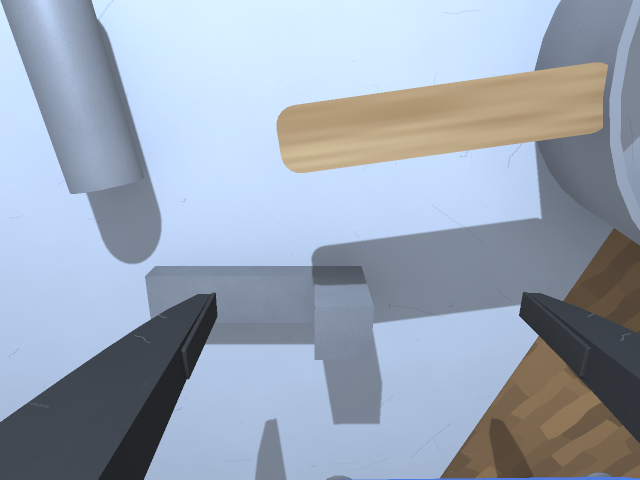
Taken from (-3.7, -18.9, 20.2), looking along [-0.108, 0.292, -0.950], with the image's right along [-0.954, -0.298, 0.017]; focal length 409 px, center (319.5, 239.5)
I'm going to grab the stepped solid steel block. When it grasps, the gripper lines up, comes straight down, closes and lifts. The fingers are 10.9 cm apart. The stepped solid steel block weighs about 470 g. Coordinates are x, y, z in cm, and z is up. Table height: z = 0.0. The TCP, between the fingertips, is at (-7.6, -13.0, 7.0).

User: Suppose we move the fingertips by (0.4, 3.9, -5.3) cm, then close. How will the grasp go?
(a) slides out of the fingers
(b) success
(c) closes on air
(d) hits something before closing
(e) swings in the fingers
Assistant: b
